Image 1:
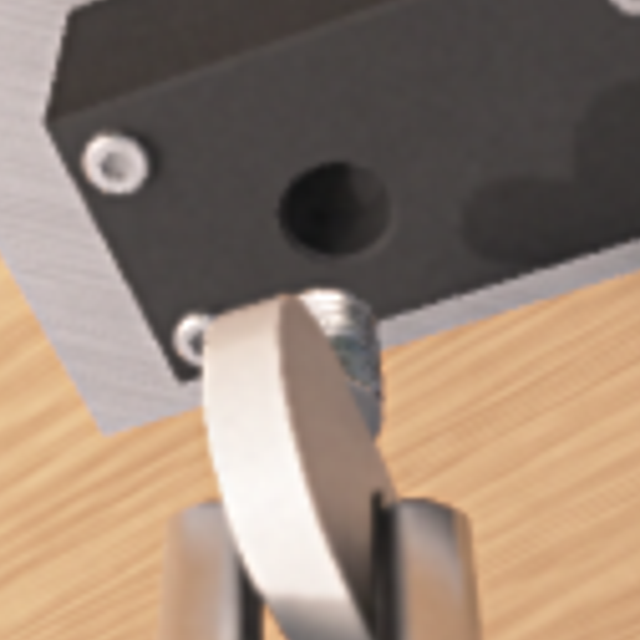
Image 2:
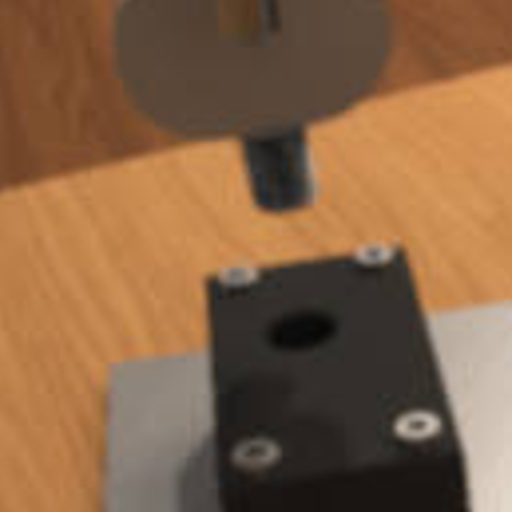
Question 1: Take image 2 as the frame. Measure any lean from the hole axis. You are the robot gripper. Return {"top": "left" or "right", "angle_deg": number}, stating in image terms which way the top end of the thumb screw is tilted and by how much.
{"top": "left", "angle_deg": 2}
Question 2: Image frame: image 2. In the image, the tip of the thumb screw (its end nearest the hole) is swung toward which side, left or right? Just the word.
right
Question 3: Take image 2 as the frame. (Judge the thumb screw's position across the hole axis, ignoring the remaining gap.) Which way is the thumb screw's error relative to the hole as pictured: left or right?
Right
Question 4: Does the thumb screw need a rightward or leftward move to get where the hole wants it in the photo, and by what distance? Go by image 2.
Leftward, 1.1 mm
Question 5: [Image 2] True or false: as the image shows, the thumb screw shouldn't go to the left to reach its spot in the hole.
False
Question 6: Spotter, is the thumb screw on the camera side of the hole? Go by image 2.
No
